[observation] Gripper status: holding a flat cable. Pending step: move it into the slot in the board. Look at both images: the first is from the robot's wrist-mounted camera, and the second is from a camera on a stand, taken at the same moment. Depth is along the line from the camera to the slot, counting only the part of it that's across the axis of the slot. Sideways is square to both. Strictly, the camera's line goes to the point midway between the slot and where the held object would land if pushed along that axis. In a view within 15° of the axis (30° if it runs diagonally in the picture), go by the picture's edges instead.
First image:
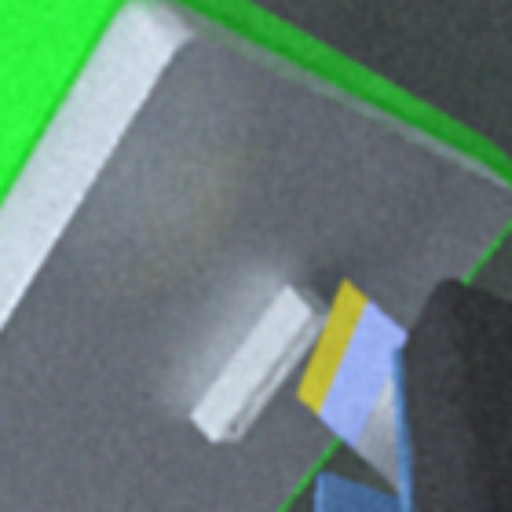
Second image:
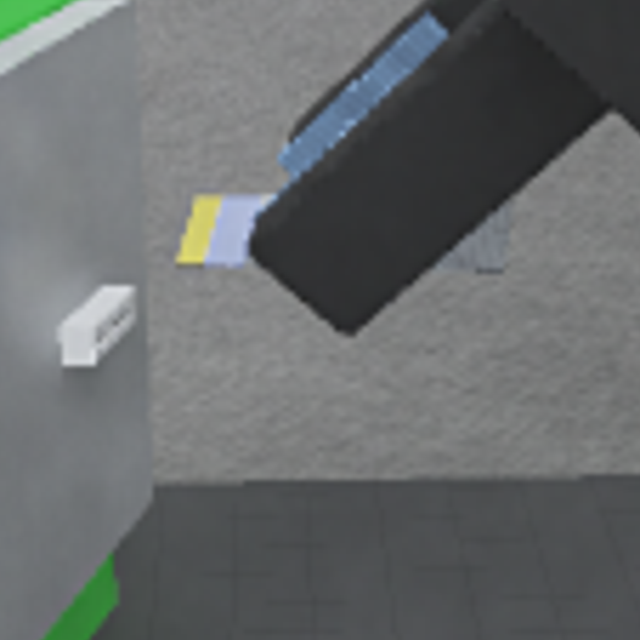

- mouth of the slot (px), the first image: (273, 379)
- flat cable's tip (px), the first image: (321, 339)
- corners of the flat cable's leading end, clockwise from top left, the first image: (343, 281), (346, 281), (300, 392), (297, 393)
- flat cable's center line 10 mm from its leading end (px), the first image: (380, 393)
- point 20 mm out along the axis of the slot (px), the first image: (372, 486)
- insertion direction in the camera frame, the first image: [-0.63, -0.69, 0.36]
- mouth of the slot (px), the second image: (115, 325)
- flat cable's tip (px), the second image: (187, 230)
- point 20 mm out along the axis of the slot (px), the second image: (247, 331)
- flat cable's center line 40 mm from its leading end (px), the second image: (456, 236)
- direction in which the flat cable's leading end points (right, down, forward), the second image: [-0.96, -0.04, 0.27]
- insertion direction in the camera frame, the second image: [-0.94, -0.05, 0.32]
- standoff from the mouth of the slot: 0.0080 m
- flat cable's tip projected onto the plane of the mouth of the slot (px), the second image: (136, 228)
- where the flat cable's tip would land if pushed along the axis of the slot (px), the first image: (278, 294)
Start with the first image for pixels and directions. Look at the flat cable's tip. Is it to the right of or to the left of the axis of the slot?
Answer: right
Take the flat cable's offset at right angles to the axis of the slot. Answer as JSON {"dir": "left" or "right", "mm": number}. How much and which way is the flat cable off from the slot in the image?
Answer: {"dir": "right", "mm": 7.5}
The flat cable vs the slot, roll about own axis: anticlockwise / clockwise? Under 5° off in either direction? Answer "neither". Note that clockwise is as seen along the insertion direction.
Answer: anticlockwise
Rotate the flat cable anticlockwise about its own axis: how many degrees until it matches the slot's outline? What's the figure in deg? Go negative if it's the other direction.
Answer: -22
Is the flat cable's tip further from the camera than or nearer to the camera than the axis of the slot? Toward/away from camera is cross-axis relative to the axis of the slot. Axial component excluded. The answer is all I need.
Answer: nearer
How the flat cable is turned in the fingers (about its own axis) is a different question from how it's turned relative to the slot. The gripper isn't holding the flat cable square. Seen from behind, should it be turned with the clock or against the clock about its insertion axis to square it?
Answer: It should be turned with the clock.
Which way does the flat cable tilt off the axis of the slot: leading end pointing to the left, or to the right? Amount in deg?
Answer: left, 3°
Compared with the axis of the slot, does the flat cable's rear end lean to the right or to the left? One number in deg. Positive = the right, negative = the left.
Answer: 3
